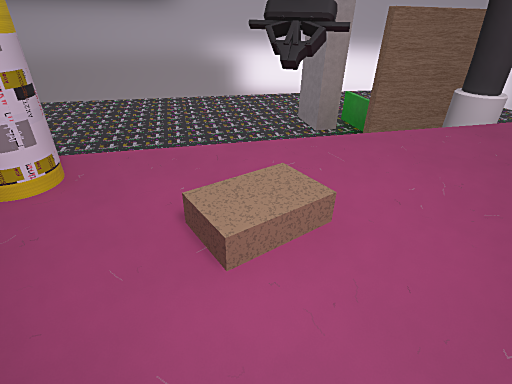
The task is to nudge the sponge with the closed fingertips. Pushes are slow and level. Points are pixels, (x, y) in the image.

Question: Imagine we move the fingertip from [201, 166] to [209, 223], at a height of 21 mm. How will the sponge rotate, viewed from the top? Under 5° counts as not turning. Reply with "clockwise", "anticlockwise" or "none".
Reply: anticlockwise
